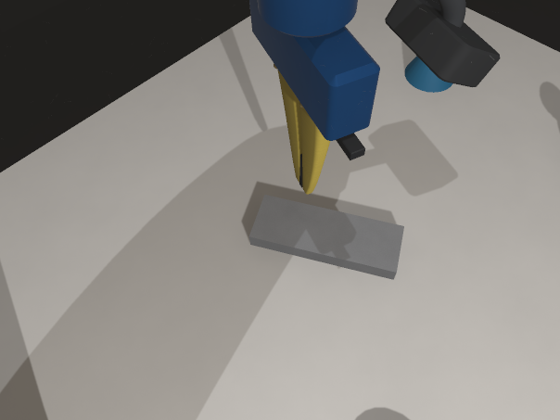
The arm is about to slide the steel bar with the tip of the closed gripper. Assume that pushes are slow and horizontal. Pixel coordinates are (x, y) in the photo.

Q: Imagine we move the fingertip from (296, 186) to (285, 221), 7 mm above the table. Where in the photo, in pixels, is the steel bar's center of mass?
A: (326, 235)

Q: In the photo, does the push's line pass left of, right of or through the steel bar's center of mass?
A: Left of it

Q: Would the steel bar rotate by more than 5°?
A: Yes.
